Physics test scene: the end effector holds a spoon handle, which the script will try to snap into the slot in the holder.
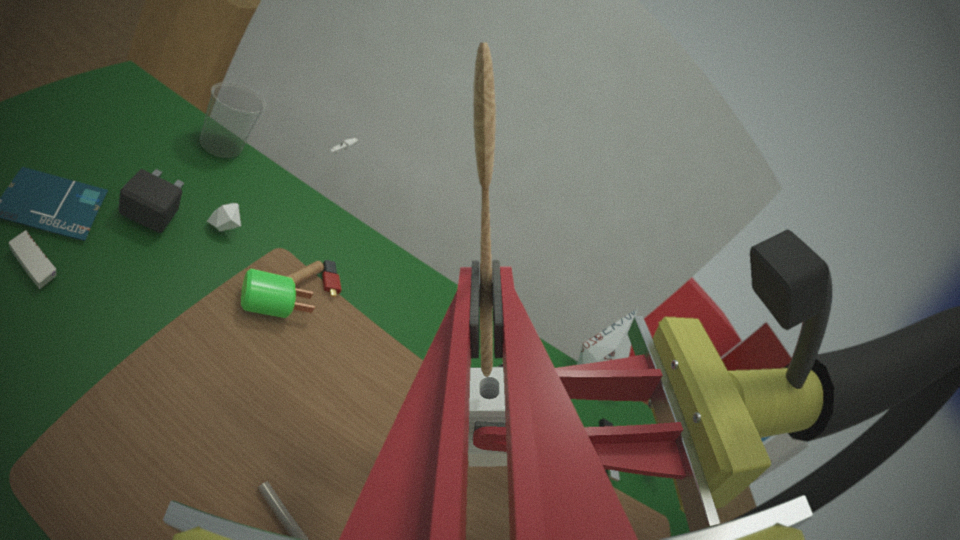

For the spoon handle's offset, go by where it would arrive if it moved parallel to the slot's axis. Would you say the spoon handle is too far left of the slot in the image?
Yes
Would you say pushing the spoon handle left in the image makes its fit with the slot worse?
Yes
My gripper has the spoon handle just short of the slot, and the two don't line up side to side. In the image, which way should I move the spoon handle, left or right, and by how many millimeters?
Right, 1 mm
